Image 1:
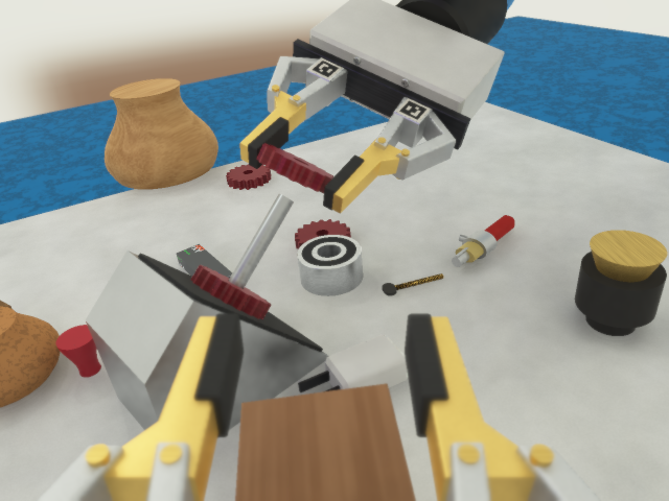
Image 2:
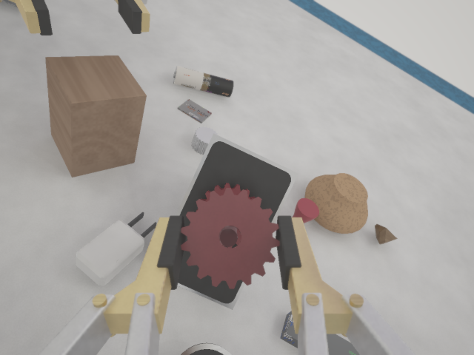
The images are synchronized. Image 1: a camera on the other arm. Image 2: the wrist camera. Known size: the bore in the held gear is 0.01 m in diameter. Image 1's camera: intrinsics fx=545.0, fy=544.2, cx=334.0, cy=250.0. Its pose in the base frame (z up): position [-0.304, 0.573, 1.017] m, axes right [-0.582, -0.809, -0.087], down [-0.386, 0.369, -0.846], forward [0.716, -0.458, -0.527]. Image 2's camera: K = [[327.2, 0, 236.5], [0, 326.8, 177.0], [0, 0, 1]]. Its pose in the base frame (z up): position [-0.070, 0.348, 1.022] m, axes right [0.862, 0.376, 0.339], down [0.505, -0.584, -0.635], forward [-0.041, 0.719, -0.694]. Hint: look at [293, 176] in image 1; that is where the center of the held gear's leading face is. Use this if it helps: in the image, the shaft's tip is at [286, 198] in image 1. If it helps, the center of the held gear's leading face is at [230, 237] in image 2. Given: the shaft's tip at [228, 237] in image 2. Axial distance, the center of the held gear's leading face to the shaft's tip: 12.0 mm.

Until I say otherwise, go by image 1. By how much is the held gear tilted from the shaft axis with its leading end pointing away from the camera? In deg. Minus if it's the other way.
+15
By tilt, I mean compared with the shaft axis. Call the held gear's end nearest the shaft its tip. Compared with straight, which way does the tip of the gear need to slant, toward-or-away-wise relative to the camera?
Toward the camera
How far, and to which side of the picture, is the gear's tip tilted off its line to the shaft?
5° to the right
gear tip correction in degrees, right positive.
-5
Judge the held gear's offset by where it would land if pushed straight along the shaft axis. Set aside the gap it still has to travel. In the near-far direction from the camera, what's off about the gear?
It's too near the camera.
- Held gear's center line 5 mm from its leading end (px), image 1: [297, 168]
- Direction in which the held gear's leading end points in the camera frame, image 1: [-0.44, 0.88, 0.20]
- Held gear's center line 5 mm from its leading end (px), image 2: [230, 236]
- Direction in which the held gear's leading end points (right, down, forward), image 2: [0.00, 0.20, 0.98]
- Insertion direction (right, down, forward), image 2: [-0.02, -0.08, 1.00]
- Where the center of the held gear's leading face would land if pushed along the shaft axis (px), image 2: [230, 231]
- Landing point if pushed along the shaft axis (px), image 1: [282, 195]
